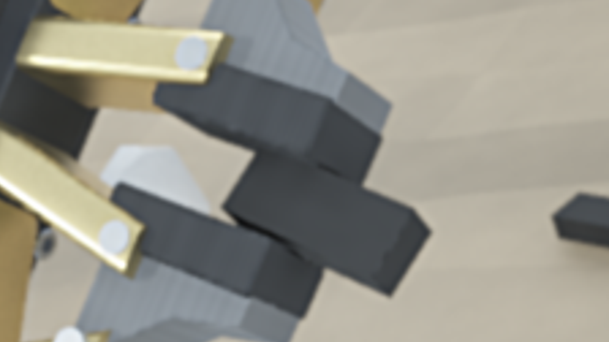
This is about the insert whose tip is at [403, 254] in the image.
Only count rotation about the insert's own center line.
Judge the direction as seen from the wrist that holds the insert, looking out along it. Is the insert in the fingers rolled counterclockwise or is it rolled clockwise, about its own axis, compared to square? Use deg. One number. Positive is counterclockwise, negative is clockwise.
12
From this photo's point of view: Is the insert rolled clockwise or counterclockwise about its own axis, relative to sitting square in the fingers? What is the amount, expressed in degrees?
Clockwise, 12°
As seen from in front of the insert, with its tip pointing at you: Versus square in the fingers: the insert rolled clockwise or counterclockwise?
Clockwise
